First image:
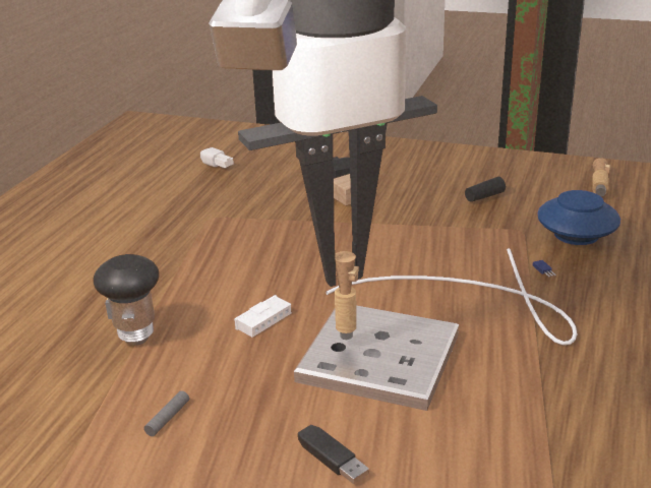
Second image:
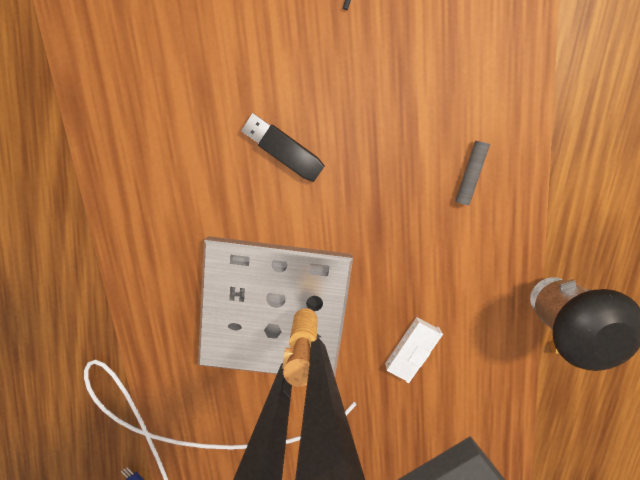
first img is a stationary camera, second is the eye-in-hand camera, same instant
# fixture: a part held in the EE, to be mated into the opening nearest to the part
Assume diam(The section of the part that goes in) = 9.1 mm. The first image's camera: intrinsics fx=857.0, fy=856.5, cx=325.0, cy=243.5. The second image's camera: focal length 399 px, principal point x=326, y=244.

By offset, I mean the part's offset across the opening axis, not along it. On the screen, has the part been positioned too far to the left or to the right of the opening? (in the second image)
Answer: It has been positioned too far to the left.

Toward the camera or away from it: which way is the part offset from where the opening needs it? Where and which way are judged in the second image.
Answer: Away
